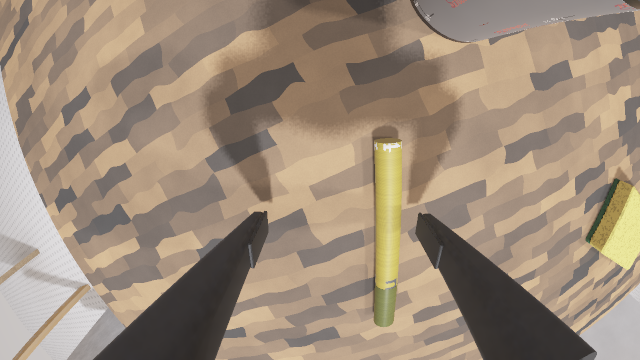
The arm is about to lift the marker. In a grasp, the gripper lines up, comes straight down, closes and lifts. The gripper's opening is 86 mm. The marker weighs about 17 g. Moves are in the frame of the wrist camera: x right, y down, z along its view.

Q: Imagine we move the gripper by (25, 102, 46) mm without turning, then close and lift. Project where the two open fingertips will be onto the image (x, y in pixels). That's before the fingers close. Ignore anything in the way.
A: (314, 334) and (416, 331)

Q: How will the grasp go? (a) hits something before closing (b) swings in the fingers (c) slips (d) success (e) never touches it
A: e
